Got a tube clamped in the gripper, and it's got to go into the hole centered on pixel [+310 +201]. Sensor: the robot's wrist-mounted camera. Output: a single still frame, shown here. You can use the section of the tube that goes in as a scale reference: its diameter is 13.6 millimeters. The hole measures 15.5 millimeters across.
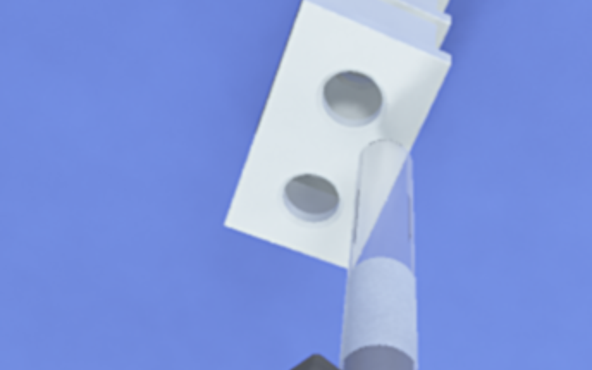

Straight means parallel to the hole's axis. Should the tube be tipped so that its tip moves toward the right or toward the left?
Its tip should move toward the right.
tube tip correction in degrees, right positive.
2
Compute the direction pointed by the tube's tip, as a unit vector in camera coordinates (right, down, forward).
[-0.07, -0.57, 0.82]
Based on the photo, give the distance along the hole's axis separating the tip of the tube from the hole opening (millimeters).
11 mm
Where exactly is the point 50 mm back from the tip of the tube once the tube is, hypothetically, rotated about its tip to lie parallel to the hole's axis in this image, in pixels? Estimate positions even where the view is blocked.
(370, 284)
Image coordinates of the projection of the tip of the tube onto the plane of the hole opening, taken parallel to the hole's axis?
(387, 142)
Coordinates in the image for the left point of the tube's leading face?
(360, 158)
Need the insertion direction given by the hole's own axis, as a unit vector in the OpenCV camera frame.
[-0.02, -0.61, 0.79]
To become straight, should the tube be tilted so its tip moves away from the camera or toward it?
It should be tilted so its tip moves toward the camera.
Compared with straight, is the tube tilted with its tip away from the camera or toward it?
It's tilted with its tip away from the camera.
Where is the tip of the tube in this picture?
(384, 162)
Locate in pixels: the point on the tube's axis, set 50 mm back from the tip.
(381, 274)
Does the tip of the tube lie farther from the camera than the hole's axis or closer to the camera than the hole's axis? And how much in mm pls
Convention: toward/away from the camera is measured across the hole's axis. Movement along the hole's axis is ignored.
Closer, 22 mm
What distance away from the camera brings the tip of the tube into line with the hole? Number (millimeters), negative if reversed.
22
